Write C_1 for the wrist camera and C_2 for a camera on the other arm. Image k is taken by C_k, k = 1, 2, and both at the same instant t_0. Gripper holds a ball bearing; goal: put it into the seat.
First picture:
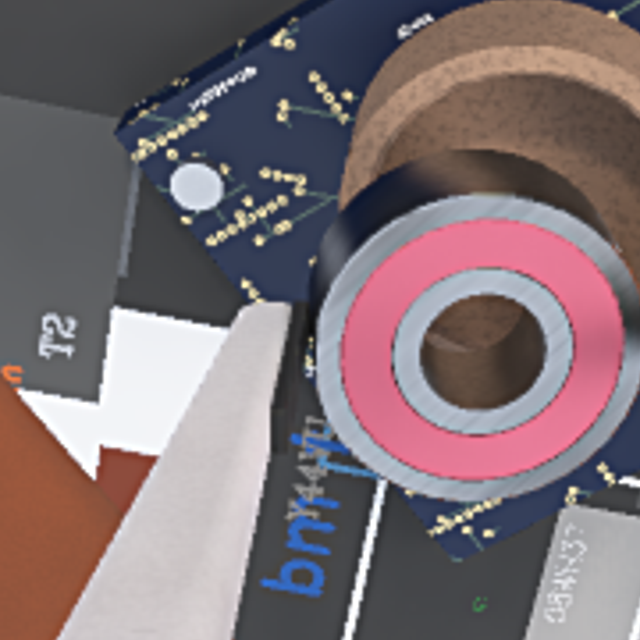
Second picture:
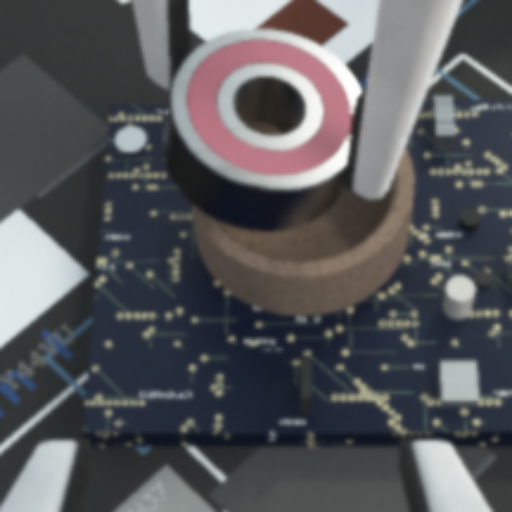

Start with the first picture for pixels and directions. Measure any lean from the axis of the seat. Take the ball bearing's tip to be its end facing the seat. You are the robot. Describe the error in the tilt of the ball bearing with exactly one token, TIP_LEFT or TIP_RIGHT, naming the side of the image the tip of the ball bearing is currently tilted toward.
TIP_LEFT
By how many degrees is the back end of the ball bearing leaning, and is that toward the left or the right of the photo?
9°, toward the right.
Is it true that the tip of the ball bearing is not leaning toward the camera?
Yes
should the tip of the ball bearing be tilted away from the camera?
no
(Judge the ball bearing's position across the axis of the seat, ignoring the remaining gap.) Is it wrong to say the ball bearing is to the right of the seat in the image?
Yes
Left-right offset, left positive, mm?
7.0 mm
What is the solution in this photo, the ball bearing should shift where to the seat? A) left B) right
B
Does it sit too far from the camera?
Yes.
